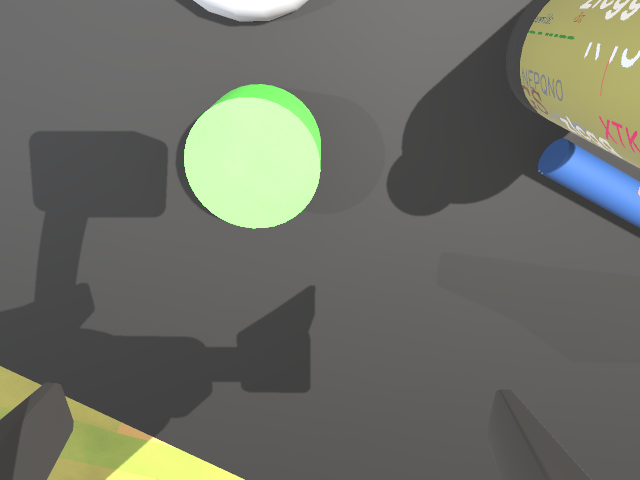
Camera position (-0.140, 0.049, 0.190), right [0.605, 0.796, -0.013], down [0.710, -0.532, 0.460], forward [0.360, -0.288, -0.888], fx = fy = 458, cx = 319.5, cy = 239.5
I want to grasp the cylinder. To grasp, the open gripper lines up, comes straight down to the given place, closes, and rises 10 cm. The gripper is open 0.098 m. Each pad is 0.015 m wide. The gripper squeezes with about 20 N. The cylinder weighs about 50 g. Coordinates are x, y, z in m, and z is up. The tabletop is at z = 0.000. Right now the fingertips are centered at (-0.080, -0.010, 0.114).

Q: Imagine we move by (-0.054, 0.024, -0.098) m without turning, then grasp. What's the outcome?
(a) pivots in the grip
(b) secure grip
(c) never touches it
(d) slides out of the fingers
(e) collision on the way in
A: d
